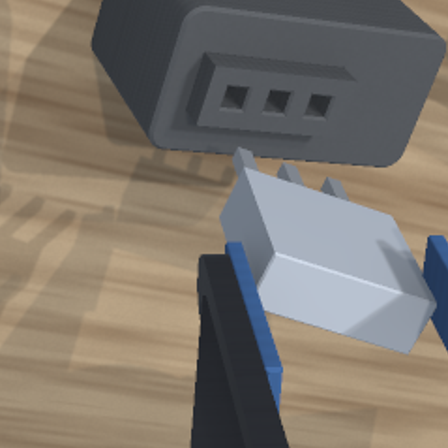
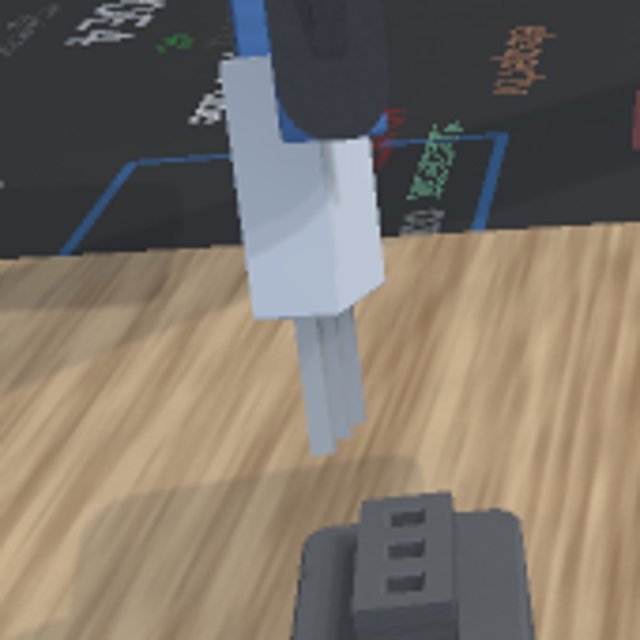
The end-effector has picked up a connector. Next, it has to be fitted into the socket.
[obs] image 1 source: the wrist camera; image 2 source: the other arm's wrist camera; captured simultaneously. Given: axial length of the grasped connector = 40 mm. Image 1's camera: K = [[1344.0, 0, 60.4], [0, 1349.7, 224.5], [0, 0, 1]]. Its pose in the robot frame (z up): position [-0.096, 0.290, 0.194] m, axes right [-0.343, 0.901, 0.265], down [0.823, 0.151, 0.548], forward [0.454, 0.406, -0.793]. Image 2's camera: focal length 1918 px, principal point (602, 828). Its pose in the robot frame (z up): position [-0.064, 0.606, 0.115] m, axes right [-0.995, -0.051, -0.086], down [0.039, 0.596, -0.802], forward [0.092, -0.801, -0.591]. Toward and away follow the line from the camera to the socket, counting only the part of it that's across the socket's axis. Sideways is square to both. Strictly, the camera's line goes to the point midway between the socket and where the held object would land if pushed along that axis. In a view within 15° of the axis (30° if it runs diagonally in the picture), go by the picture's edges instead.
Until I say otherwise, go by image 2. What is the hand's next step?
Swing the connector's tail end 3 degrees to the left and 13 degrees toward the viewer, pivoting on its tip. Twist it 7 degrees anticlockwise, as seen from its tail end. Shift the connector 5 mm to the right and 3 mm toward the viewer. Then guide it straight in.

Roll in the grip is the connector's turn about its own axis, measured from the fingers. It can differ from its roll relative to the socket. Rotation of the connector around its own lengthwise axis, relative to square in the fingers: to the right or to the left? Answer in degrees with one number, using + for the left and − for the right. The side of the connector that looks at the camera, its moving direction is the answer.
21
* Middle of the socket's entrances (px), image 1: (277, 103)
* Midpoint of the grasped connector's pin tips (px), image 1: (286, 170)
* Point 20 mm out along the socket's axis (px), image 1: (328, 164)
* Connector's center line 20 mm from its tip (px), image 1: (312, 232)
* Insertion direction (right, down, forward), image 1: [-0.27, -0.55, 0.79]
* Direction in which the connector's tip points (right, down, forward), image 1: [-0.05, -0.50, 0.87]
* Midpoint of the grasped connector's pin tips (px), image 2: (340, 436)
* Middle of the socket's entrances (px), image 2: (404, 548)
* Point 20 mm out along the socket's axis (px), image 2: (377, 384)
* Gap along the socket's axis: 13 mm
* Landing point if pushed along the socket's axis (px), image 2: (359, 542)
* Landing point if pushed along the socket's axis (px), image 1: (255, 129)
